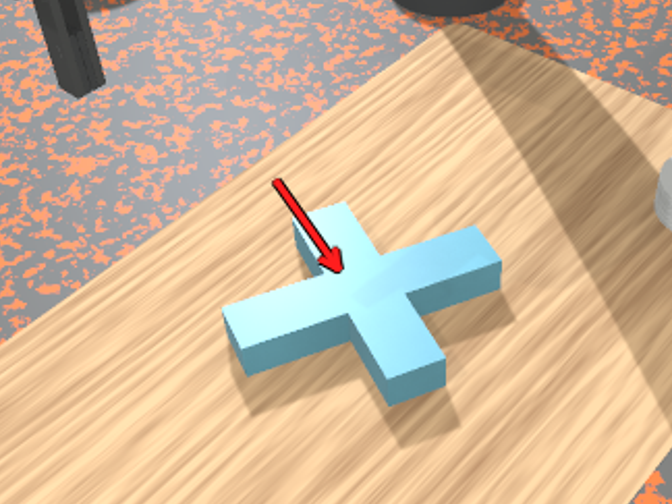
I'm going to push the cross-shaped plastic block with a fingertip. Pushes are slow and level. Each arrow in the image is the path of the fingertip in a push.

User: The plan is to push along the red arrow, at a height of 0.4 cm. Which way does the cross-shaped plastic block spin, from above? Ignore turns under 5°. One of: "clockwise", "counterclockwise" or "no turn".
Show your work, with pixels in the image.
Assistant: The push goes from (276, 182) to (338, 268).
In the image, it goes mostly down.
The center of mass is at (365, 298). Projected to the push's height, it's at (366, 306).
The push's line passes through the center of mass.
Pushing down, through the center of mass, slides it with almost no turn.
Answer: no turn
